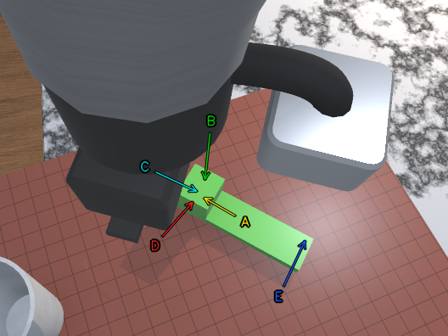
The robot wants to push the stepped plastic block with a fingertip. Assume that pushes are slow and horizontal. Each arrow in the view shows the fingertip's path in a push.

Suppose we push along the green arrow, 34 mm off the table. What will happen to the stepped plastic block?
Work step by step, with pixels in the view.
The push goes from (209, 132) to (204, 179).
In the view, it goes mostly down.
The center of mass is at (226, 210). Projected to the push's height, it's at (228, 203).
The push's line passes left of the center of mass.
Pushing down, left of the center of mass, turns it counterclockwise.
Answer: It slides, and turns counterclockwise by about 10° (seen from above).
